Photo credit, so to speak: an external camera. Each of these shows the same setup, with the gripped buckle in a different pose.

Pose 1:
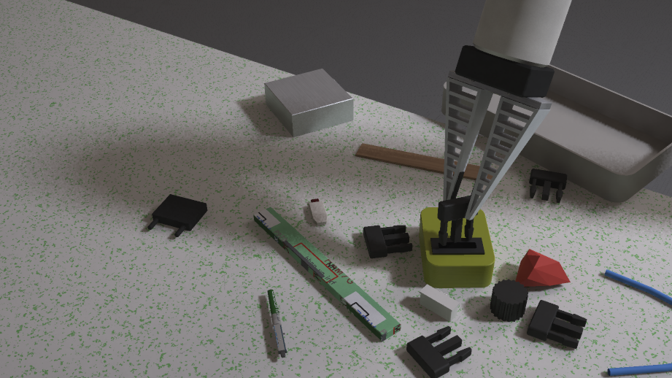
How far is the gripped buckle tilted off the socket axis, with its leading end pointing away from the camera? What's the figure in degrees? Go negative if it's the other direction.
-11.2

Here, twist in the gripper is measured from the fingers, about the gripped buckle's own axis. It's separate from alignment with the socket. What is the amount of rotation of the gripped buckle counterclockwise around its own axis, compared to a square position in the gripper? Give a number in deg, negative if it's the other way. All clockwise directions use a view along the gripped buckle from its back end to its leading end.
-27.3

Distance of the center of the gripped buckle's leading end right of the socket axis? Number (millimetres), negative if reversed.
-2.2

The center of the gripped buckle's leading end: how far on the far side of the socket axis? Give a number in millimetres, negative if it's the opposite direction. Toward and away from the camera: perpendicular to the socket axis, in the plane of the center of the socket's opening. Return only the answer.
2.8

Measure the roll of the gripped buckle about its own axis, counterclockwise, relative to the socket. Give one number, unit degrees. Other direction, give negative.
23.1

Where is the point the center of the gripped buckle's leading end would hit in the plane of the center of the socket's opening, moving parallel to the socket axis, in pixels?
[455, 242]

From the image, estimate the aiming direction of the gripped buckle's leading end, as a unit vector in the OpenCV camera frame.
[-0.01, 0.89, 0.45]

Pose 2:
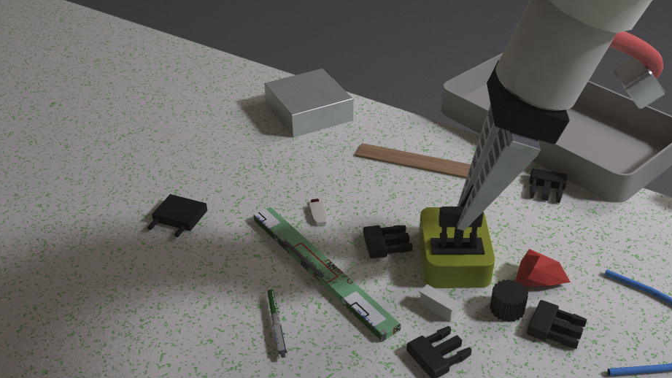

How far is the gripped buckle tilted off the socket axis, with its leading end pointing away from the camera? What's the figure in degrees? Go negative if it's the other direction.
0.0

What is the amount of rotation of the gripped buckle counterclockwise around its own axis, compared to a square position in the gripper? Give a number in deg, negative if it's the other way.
3.3

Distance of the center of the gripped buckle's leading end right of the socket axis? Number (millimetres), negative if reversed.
0.0

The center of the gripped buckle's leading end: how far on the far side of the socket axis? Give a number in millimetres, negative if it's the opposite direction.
0.2

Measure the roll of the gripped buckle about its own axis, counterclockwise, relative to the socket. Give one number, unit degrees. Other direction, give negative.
0.0

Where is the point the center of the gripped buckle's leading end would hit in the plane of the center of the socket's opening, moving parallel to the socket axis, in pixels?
[457, 245]

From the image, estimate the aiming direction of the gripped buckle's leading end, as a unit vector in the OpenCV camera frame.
[0.01, 0.79, 0.62]

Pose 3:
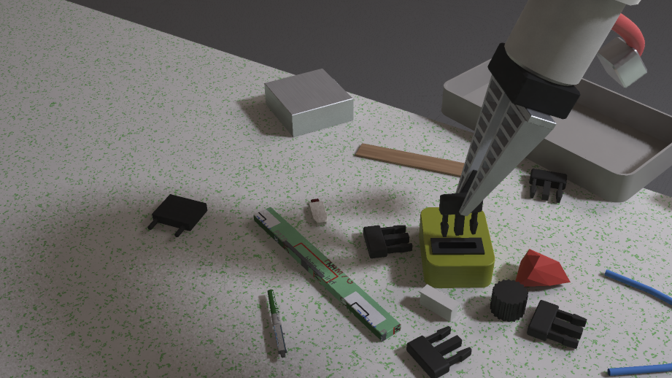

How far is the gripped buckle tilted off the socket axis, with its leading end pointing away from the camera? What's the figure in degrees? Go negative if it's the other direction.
-4.1

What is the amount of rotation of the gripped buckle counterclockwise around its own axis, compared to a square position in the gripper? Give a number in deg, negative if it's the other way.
-0.1

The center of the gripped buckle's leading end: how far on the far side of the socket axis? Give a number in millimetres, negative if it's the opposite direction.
7.6

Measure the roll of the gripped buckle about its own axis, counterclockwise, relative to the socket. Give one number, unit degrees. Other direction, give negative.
8.0

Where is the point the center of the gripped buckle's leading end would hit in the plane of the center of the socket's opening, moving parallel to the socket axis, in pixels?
[457, 239]

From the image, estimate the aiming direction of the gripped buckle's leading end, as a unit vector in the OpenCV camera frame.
[0.01, 0.83, 0.56]

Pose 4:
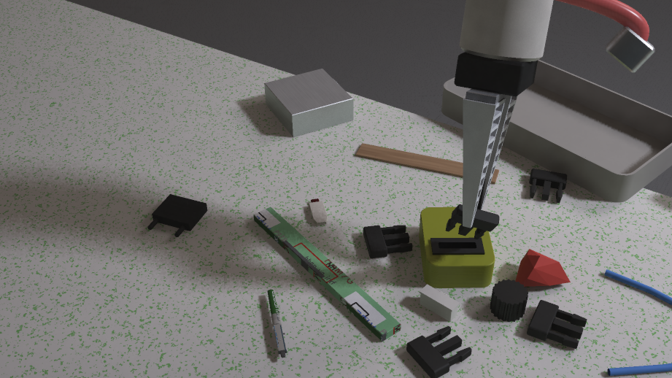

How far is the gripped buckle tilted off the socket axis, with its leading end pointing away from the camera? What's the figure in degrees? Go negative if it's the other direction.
25.9

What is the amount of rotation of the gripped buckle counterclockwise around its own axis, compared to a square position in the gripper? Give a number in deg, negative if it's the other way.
30.0

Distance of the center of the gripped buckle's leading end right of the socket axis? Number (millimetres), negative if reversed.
2.6

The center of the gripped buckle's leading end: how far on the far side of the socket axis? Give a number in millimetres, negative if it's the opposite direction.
1.4

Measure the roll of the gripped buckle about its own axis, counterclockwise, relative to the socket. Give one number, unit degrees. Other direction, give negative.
-9.0

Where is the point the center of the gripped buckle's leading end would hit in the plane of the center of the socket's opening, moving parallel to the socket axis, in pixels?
[460, 244]

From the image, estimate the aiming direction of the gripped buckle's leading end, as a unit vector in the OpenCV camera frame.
[-0.19, 0.39, 0.90]

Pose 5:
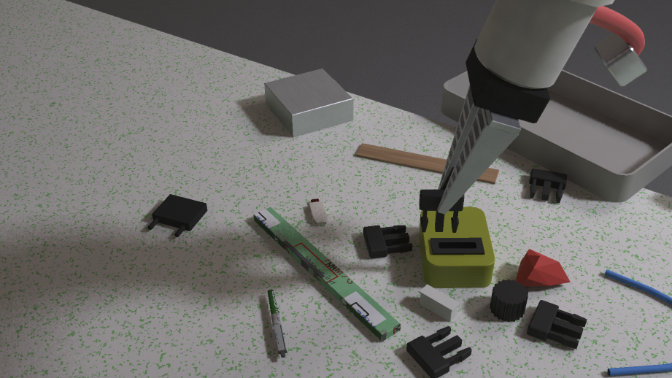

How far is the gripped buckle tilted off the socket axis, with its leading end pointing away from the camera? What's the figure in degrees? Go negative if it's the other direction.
-0.8

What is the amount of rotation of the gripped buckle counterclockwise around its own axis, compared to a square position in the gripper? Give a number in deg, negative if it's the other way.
0.0

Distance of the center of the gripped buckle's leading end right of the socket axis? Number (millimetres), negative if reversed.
-17.7

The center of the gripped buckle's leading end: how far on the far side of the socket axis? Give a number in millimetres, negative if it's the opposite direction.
-4.8

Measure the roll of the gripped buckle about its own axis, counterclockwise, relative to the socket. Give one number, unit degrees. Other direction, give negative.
-1.9

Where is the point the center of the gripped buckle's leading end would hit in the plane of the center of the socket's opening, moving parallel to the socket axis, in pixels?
[437, 246]

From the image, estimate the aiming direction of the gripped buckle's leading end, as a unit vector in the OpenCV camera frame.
[0.01, 0.80, 0.60]

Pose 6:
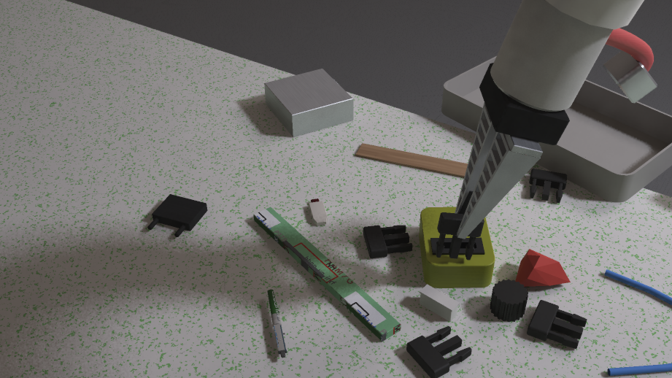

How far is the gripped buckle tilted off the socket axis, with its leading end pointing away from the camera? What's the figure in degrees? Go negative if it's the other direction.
-10.0

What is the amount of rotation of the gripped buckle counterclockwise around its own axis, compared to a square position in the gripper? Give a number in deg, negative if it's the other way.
-0.5

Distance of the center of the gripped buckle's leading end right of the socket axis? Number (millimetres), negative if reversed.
-2.8

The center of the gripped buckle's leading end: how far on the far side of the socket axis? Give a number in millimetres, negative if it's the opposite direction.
-19.3

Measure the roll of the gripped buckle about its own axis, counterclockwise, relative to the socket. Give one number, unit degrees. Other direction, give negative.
2.1

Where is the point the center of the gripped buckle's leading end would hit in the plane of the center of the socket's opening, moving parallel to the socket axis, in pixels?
[452, 259]

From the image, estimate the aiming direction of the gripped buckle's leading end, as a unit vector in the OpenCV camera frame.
[-0.13, 0.86, 0.49]
